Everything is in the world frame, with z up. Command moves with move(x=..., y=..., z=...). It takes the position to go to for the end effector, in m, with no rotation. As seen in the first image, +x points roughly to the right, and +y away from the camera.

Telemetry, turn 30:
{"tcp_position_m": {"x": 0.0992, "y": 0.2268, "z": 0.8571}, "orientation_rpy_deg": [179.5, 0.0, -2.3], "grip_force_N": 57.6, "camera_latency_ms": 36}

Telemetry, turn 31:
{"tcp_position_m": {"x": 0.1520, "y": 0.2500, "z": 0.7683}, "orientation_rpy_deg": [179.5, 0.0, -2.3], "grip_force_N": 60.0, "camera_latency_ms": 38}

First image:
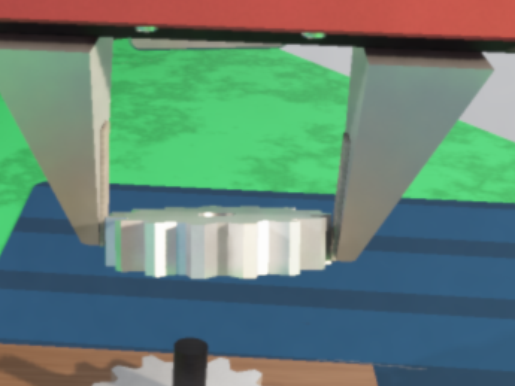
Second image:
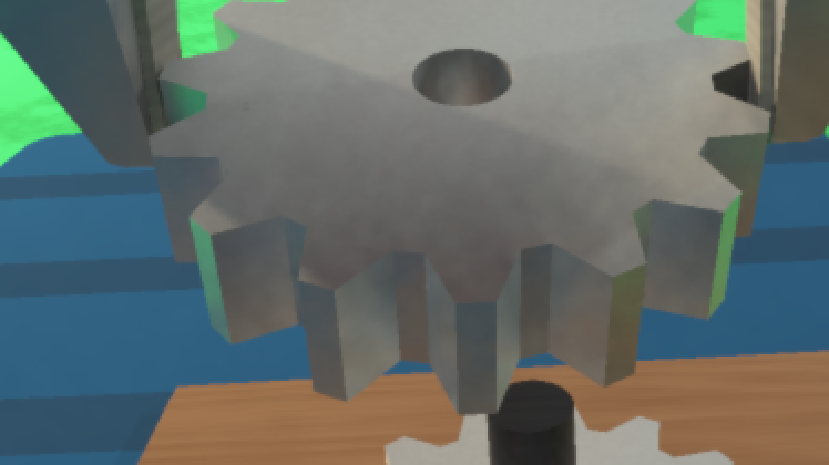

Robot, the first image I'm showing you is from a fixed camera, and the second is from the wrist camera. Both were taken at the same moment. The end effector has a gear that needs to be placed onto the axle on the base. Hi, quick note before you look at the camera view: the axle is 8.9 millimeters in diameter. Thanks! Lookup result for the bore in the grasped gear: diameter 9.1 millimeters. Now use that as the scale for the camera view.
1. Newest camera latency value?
38 ms
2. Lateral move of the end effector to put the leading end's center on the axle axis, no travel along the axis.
move(x=0.1469, y=0.2510, z=0.7683)
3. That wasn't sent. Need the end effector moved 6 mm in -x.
move(x=0.1460, y=0.2500, z=0.7683)
